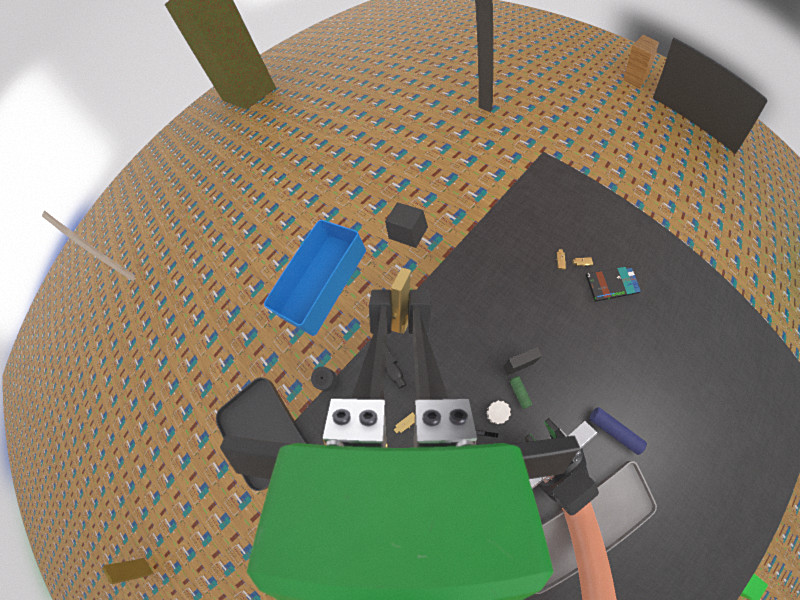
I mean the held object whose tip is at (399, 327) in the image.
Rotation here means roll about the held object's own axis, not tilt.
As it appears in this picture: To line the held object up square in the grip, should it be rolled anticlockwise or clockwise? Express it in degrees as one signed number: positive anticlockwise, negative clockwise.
20
